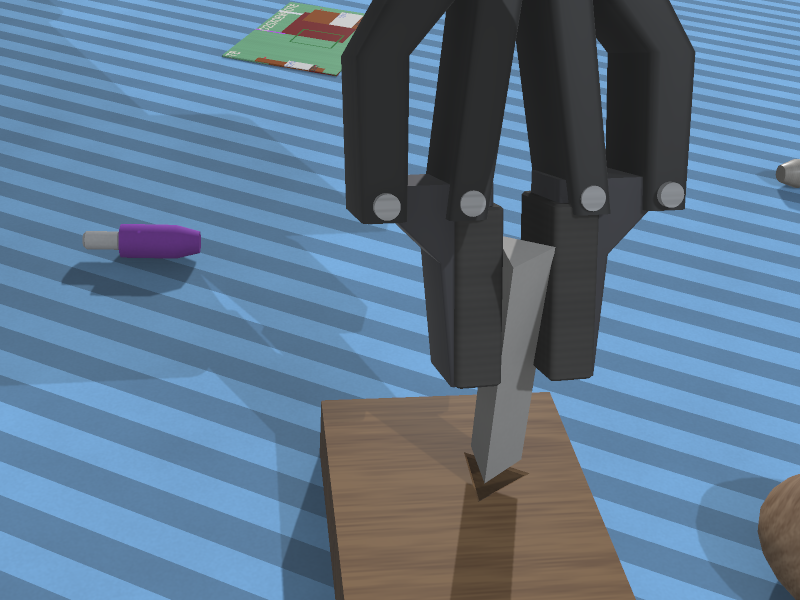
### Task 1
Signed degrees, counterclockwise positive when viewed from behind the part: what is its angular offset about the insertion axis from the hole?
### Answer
+3

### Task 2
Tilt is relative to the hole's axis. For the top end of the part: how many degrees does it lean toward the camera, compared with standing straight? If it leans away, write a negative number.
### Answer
+2°
